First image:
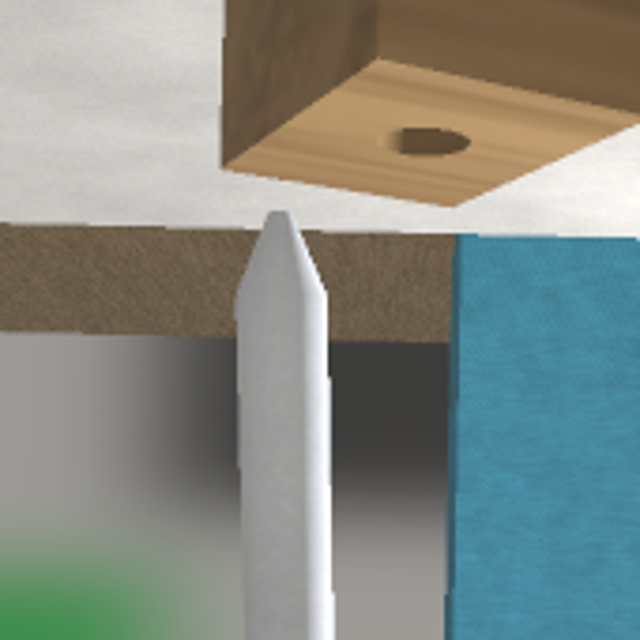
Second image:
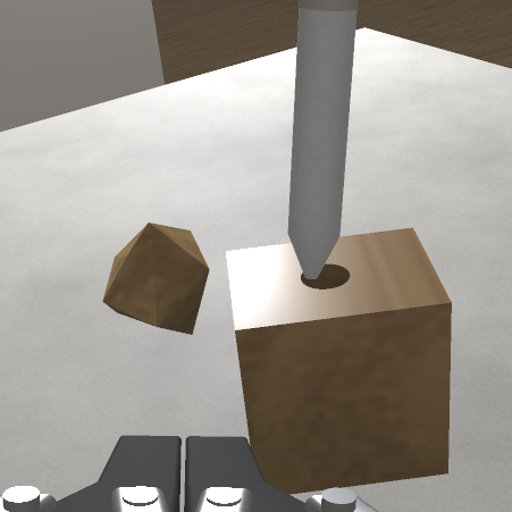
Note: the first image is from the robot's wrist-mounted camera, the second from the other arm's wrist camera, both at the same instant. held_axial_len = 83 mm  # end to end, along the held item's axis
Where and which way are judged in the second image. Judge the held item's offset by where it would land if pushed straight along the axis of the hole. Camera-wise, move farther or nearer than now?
Farther

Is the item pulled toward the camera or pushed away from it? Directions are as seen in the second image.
pulled

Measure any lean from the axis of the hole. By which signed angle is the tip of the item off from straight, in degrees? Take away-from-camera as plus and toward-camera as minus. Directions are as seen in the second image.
-7°

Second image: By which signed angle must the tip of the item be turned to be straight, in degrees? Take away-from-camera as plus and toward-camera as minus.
+7°

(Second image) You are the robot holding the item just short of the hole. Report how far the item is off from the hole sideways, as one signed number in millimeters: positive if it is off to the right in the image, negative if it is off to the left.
-2 mm

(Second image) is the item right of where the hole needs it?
no

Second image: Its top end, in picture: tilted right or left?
right
